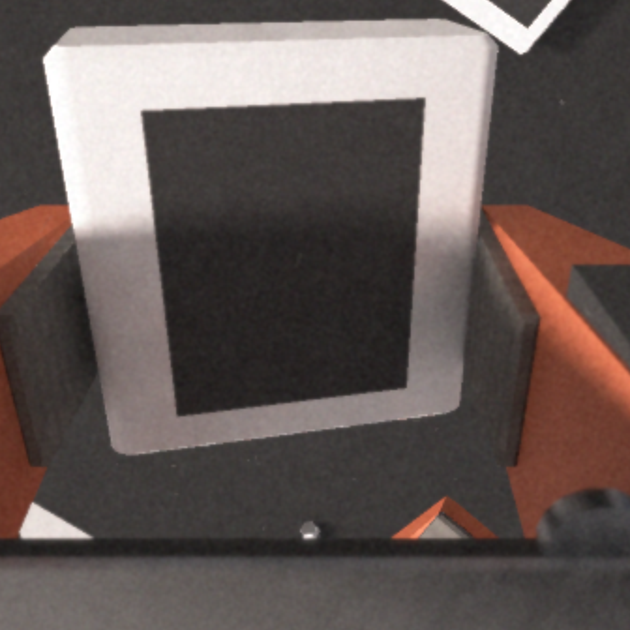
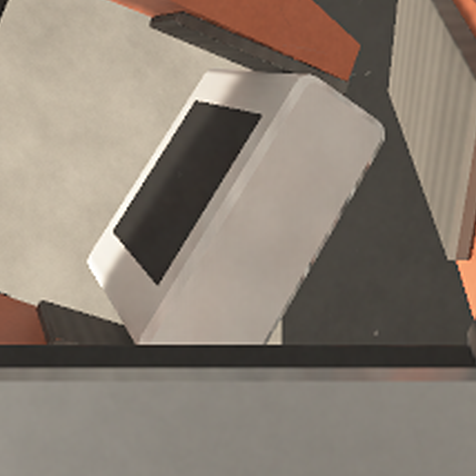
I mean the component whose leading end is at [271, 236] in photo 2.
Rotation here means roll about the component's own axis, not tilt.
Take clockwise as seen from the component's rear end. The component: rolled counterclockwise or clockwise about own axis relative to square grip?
counterclockwise

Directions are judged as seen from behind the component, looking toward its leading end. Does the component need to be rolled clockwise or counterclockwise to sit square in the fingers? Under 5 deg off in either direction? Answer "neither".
clockwise
